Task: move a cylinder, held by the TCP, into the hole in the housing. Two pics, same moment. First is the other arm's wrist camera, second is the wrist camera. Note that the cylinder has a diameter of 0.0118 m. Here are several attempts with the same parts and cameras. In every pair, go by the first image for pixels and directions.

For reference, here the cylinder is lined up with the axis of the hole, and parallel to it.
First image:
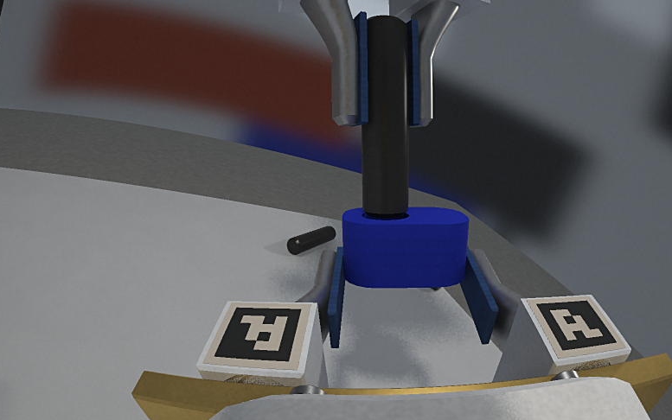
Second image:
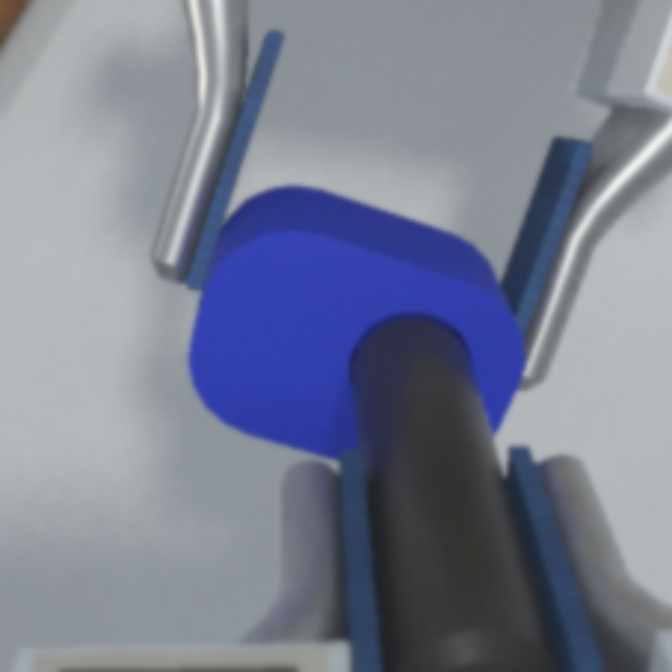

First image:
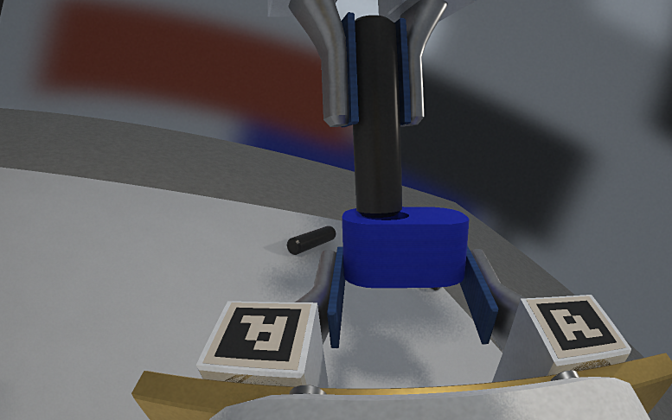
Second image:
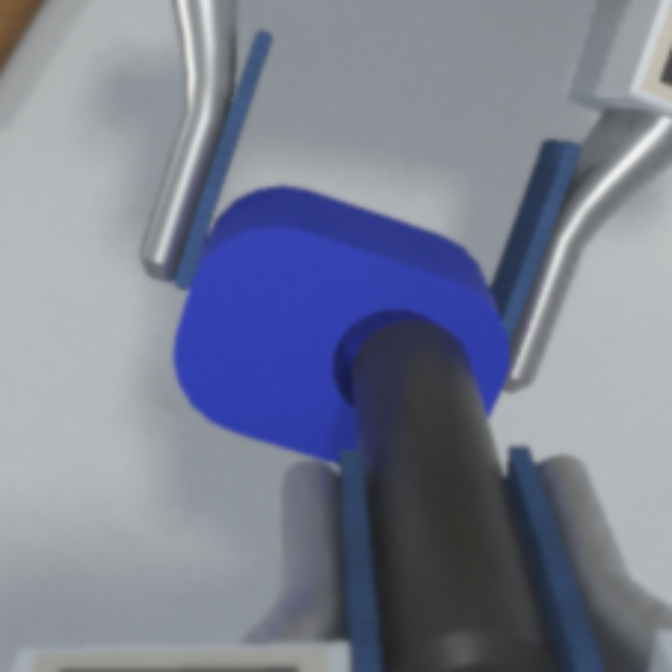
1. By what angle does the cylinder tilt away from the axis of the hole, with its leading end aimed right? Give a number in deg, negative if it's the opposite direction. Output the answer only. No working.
2
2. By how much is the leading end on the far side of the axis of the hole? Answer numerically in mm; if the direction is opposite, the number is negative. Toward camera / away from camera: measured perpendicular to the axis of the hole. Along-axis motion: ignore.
-0.4
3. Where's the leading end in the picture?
(379, 214)

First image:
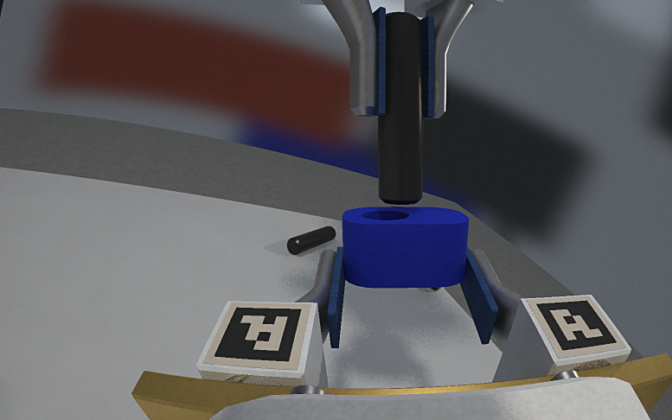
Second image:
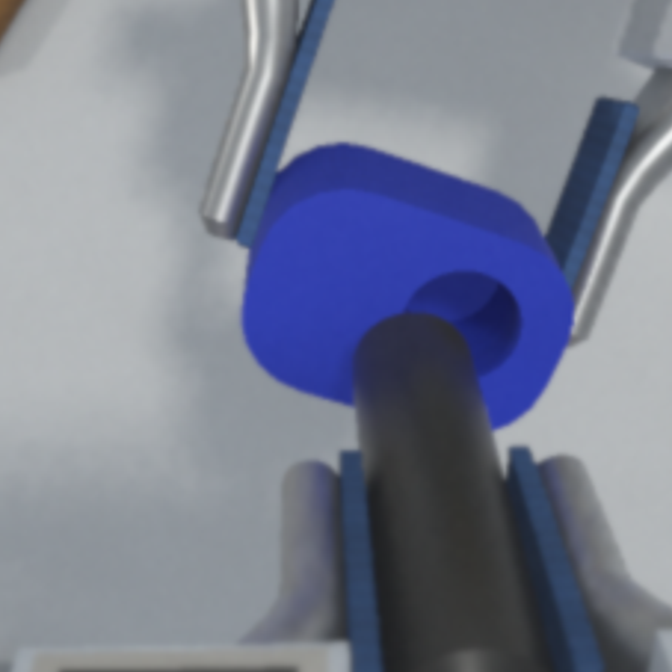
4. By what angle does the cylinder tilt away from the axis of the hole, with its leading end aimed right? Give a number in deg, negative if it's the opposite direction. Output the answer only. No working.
0
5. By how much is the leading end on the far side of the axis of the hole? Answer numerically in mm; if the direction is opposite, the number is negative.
4.2
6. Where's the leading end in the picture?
(400, 201)

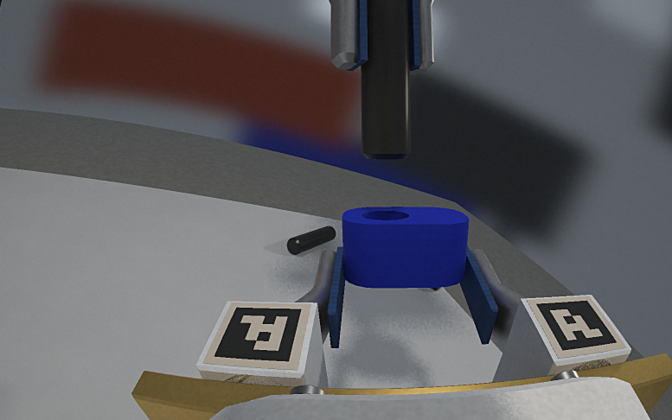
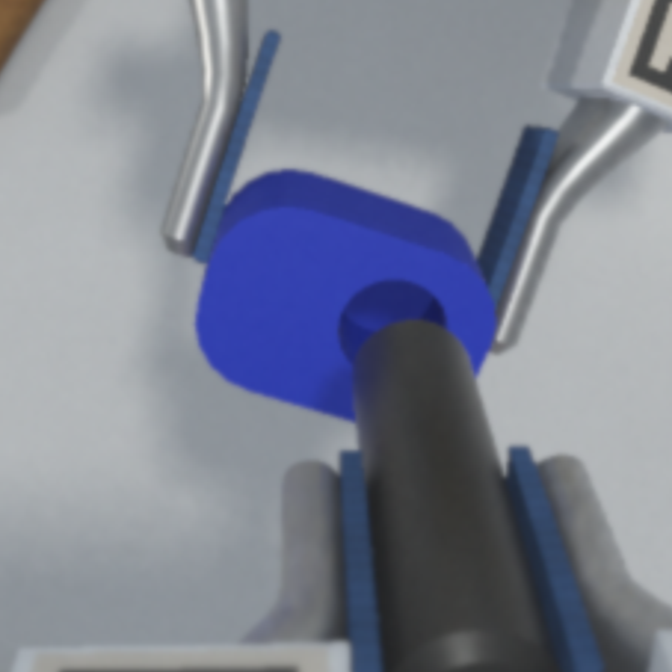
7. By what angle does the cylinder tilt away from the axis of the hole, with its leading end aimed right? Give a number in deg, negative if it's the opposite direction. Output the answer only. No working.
0
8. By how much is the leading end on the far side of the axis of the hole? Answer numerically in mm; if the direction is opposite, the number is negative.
-2.2
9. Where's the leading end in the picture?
(386, 158)

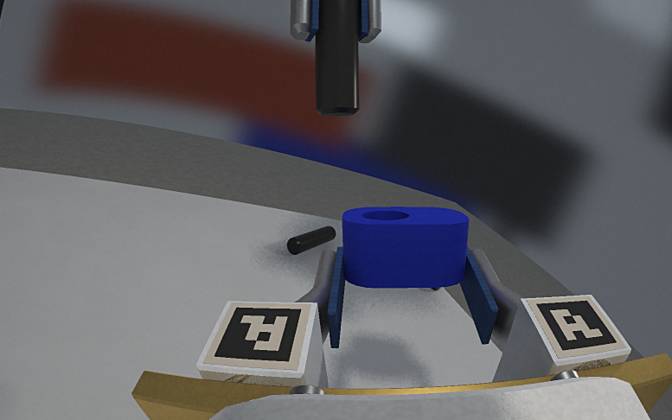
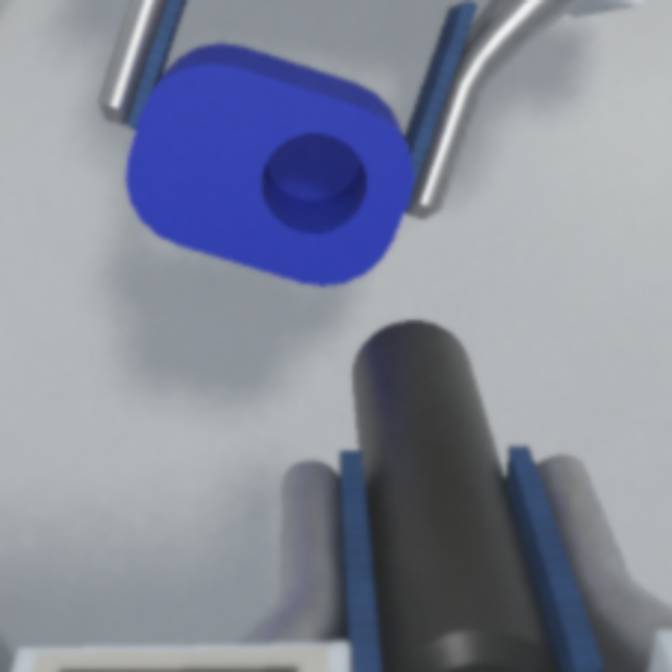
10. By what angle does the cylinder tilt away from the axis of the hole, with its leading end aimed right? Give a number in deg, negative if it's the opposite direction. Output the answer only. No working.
0
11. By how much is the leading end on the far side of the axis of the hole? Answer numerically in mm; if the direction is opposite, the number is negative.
8.1
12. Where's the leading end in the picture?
(337, 114)

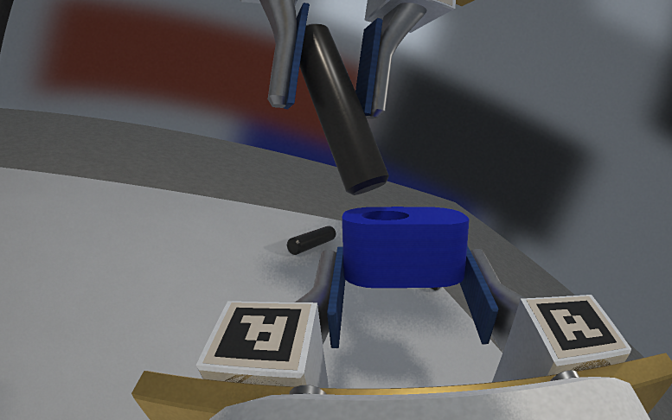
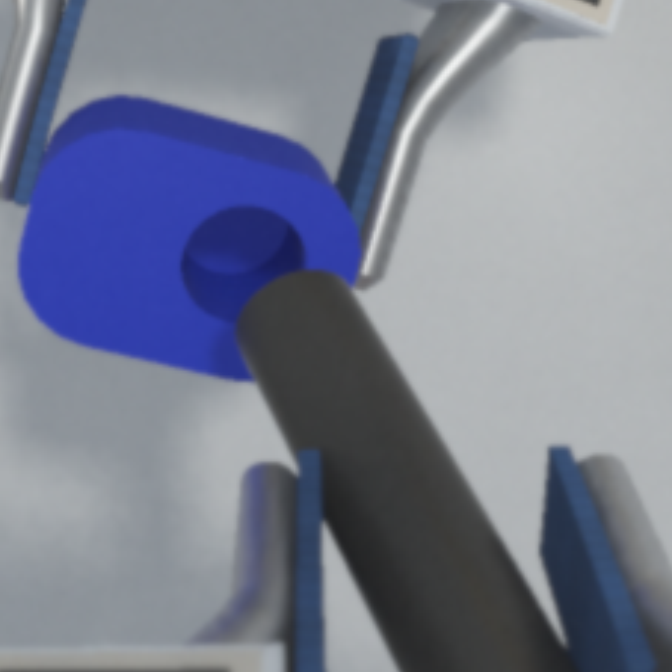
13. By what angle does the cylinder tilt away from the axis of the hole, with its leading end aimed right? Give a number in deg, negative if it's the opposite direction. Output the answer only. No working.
20
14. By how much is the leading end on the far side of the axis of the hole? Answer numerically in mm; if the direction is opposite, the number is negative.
0.7
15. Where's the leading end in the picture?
(369, 188)
